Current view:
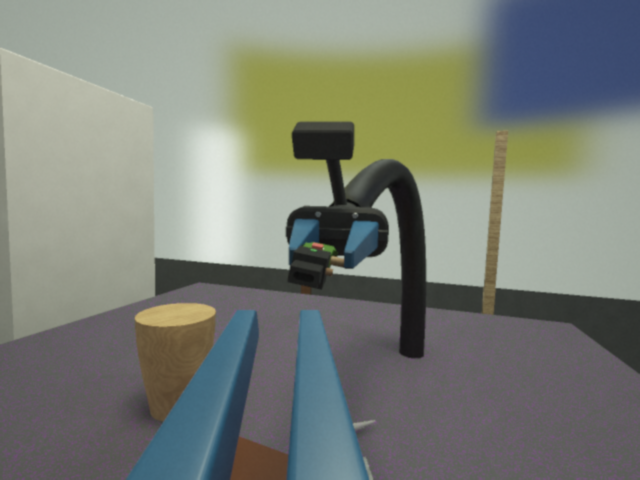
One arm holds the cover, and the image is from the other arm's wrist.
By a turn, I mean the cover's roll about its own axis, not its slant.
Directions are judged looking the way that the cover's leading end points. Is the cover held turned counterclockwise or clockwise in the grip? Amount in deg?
9.0° counterclockwise
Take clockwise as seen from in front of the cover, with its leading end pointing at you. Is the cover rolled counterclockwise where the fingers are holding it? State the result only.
no
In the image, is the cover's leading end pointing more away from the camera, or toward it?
toward
